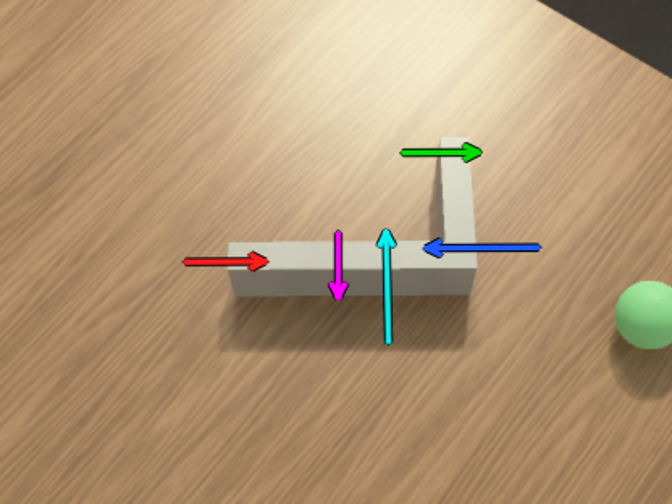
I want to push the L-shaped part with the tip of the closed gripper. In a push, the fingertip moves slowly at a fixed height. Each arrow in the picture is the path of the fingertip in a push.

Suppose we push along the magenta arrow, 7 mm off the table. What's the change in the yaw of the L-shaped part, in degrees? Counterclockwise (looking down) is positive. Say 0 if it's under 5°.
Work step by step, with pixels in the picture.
The push goes from (338, 233) to (338, 297).
In the picture, it goes mostly down.
The center of mass is at (386, 247). Projected to the push's height, it's at (385, 254).
The push's line passes left of the center of mass.
Pushing down, left of the center of mass, turns it counterclockwise.
Answer: 22
